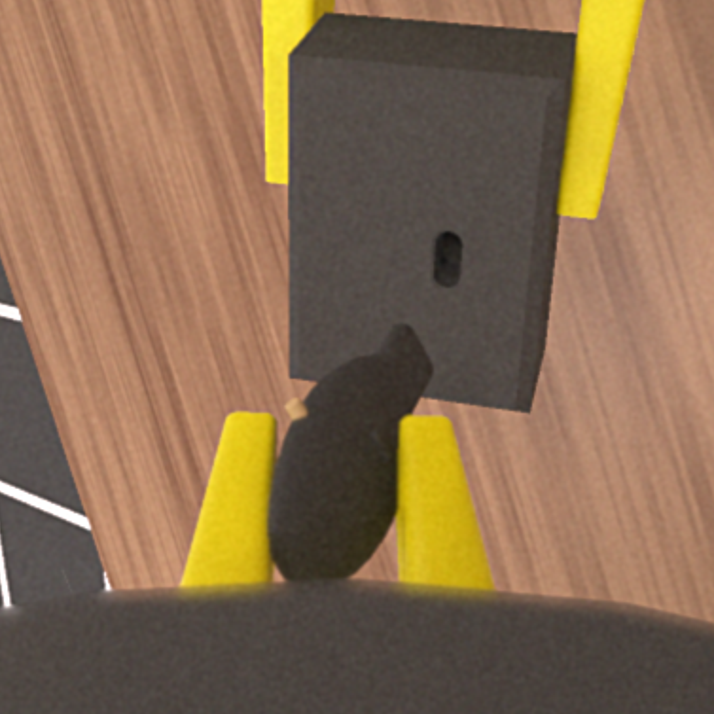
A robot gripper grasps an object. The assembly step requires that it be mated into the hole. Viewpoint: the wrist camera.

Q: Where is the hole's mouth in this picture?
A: [447, 261]
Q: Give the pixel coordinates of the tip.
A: [411, 350]
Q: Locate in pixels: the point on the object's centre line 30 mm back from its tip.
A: [300, 548]
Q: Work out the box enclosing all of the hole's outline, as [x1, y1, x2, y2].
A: [432, 232, 462, 289]
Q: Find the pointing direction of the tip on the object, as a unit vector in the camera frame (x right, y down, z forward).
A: [0.34, -0.48, 0.81]
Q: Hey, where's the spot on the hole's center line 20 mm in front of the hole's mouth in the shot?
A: [408, 358]
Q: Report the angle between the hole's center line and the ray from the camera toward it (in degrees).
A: 27.9°
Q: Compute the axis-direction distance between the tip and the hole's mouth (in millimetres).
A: 19 mm
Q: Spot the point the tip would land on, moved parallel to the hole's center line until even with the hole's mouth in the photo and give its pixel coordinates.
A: [447, 261]
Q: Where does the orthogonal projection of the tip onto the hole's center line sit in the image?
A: [411, 350]
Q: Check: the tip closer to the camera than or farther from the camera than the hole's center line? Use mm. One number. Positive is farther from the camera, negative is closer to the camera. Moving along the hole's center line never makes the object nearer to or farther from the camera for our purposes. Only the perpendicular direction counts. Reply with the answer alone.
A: 0
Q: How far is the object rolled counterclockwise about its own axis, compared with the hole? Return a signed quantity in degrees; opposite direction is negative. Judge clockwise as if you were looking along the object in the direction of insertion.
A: 30.6
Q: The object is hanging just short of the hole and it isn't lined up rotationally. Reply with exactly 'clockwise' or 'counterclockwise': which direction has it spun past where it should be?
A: counterclockwise
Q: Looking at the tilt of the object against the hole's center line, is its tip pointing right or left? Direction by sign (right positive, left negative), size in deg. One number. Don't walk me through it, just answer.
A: 4.2
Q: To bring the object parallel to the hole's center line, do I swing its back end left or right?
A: Right
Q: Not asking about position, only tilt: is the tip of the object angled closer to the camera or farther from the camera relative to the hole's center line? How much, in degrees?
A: Closer, 1.4°
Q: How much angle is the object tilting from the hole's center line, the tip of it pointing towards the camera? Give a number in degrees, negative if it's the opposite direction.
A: 1.4
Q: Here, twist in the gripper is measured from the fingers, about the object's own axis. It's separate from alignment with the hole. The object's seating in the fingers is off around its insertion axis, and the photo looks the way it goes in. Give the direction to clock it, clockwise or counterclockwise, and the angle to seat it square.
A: clockwise, 30.7°
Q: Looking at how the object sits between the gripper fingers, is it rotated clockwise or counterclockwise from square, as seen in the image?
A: Counterclockwise
